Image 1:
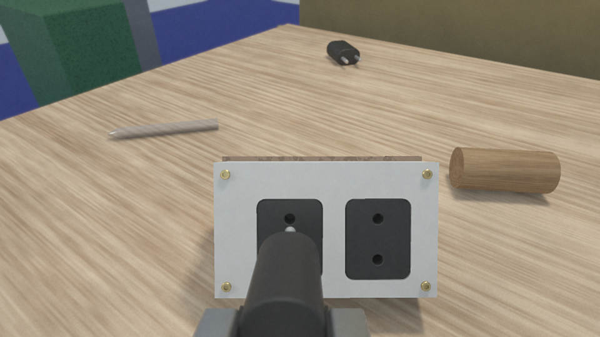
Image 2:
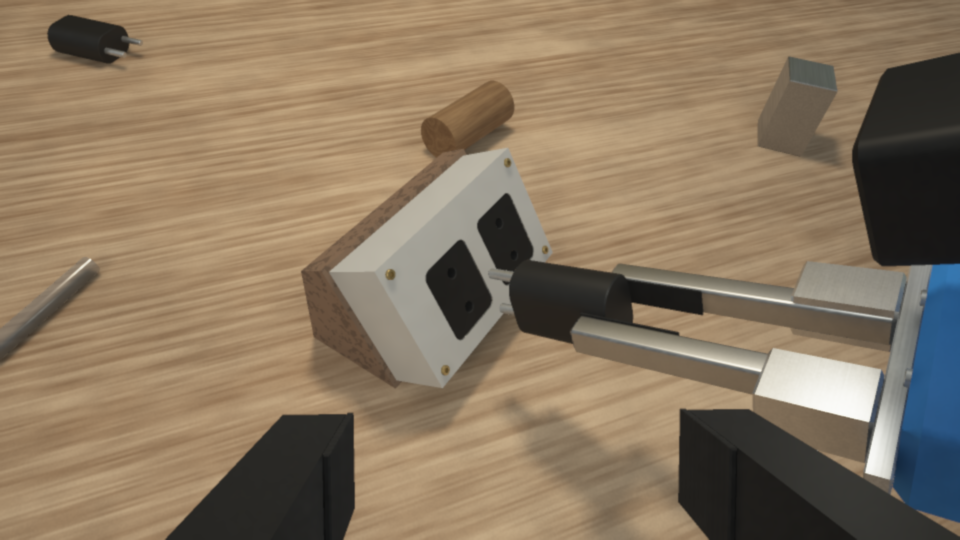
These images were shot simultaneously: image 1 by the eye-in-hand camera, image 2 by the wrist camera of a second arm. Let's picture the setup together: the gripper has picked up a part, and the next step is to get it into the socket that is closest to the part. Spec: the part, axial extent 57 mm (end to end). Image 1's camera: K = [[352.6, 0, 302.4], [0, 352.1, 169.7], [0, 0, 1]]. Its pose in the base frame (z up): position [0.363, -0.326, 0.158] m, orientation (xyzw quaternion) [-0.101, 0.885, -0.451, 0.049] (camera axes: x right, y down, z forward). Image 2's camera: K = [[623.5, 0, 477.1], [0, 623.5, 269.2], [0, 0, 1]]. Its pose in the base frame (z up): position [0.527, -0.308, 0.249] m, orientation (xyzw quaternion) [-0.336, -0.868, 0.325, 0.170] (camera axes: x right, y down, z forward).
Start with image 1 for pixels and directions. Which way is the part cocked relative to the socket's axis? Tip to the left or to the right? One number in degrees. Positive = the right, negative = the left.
0

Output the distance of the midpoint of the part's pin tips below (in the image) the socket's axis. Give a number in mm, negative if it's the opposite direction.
1

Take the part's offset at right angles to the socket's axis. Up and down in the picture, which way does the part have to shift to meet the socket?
Up

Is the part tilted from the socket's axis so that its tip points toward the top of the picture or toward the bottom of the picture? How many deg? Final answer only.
10 degrees up

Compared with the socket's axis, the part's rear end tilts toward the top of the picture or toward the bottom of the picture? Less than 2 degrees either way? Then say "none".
down
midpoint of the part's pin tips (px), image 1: (290, 253)
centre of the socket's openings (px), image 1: (289, 239)
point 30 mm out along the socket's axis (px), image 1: (287, 258)
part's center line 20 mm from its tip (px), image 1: (288, 279)
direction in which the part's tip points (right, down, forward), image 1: [0.00, -0.22, 0.98]
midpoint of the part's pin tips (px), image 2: (496, 290)
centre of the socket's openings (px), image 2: (460, 289)
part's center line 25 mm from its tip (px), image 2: (546, 300)
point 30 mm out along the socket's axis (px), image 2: (512, 290)
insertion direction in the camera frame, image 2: [-0.74, 0.01, 0.67]
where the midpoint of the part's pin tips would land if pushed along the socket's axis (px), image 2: (462, 290)
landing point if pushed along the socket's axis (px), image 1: (291, 241)
